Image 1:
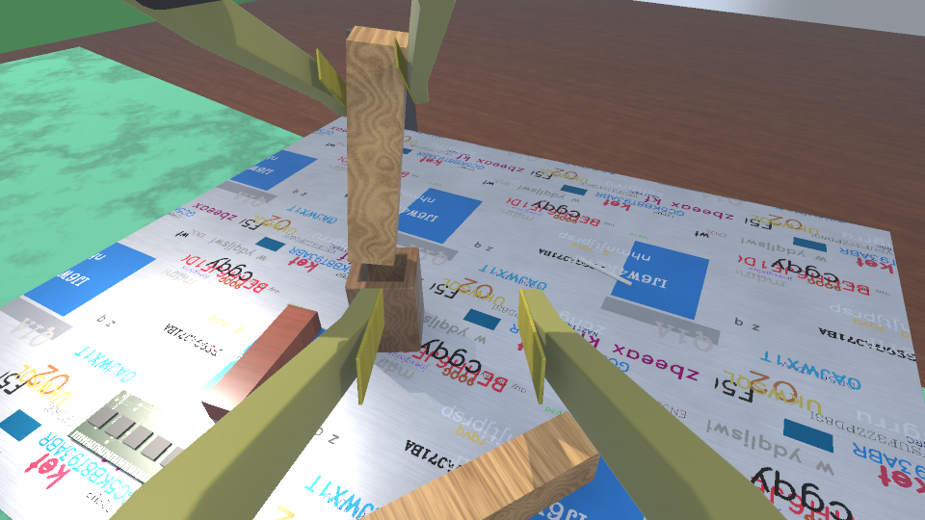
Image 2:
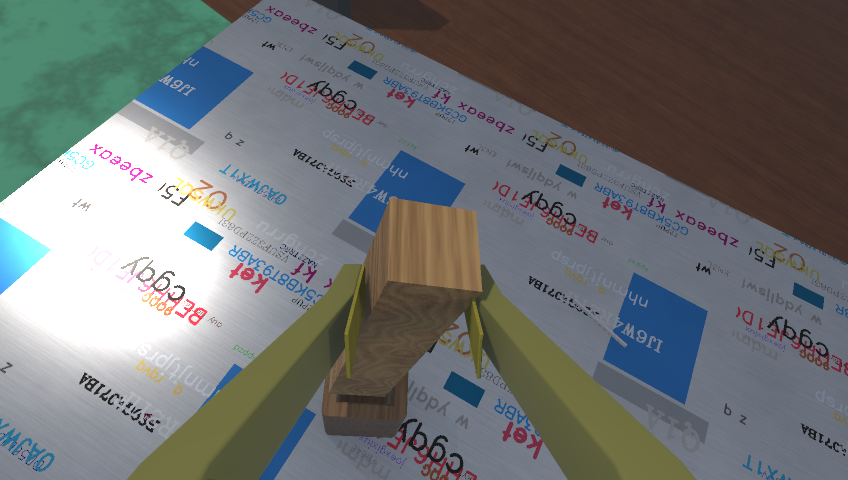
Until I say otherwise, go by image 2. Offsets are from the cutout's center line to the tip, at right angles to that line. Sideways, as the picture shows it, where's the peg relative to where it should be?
Too far left

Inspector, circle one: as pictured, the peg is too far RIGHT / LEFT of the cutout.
Left

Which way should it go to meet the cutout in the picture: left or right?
Right

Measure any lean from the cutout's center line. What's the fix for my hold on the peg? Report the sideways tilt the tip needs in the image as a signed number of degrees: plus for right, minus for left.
8°
